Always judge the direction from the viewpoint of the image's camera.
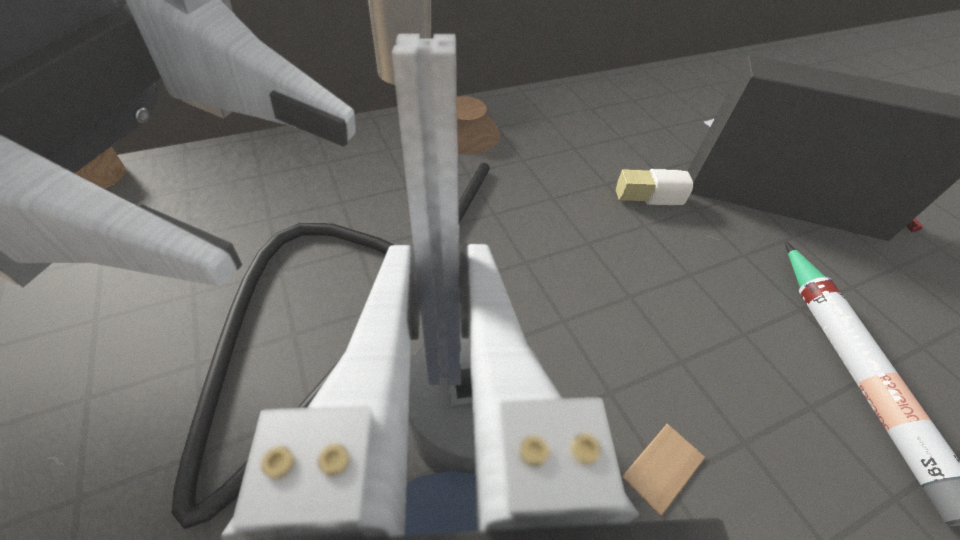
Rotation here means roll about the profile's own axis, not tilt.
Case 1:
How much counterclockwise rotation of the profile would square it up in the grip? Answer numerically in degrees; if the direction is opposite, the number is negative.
2

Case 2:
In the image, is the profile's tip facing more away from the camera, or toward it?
away
